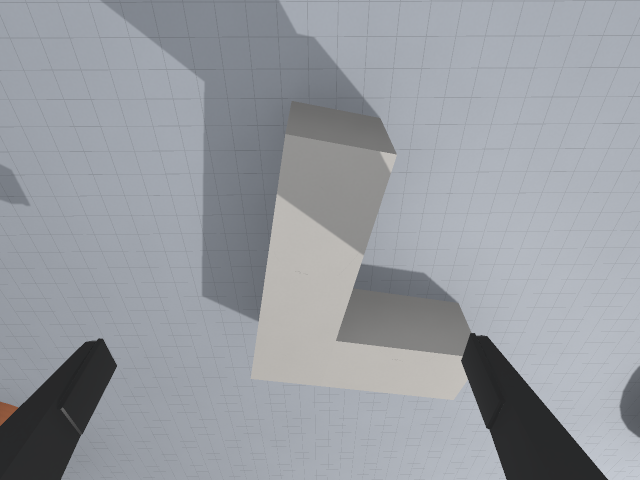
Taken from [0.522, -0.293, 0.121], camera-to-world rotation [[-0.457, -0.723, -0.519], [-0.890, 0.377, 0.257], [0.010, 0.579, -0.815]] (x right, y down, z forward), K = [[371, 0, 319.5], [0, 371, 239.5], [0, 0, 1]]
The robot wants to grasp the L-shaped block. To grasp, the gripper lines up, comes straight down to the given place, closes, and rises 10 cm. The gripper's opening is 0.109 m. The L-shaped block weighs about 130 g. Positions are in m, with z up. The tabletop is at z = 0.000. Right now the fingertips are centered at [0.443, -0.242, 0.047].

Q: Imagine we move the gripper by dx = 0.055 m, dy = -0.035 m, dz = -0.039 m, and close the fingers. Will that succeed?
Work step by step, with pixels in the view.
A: Open fingertips: [120, 97] and [492, 92]
Their height above the table: 0.008 m
Way in: clear.
The fingers overlap it by 0.023 m from their tips.
They only catch its edge, so the first finger pushes it aside.
Answer: No.

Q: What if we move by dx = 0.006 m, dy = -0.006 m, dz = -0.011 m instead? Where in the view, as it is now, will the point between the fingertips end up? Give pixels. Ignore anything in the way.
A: [295, 304]

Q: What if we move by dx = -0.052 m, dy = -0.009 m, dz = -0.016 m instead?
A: [372, 382]

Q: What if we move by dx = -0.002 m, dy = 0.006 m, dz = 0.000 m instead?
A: [275, 358]
